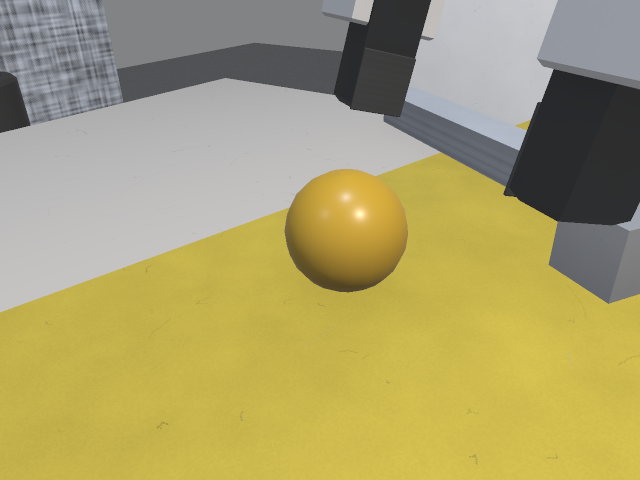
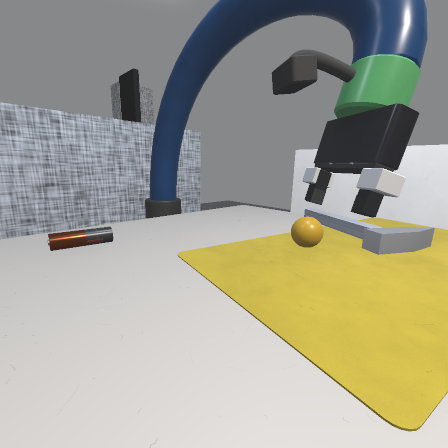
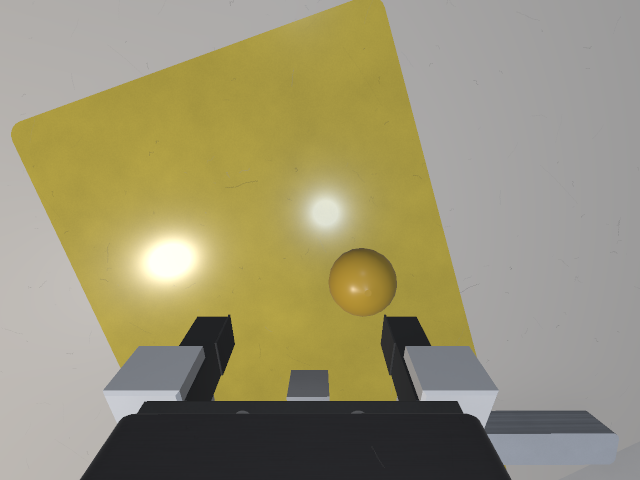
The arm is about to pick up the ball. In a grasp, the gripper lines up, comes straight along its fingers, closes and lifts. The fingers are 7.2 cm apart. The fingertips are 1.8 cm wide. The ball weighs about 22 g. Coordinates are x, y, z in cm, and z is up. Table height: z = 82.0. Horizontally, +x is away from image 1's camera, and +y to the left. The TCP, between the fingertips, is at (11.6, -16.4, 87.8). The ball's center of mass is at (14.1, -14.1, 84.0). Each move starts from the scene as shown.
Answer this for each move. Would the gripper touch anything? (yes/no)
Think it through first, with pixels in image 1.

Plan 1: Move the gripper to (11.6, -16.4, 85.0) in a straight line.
Path of the gripper's tip: (438, 146) to (430, 241)
Height above the table: 5.8 cm to 3.0 cm
After 2.1 cm, a finger hits the ball at (357, 171).
Answer: yes

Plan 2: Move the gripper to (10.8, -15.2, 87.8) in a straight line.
Path of the gripper's tip: (438, 146) to (395, 158)
Height above the table: 5.8 cm to 5.8 cm
Nothing is in the way.
Answer: no
